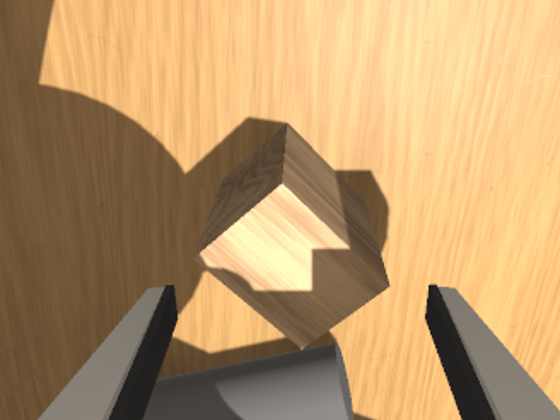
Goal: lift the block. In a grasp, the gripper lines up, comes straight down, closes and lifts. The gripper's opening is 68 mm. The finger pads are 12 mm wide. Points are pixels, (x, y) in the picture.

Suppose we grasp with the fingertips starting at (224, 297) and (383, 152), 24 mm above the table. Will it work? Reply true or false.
true
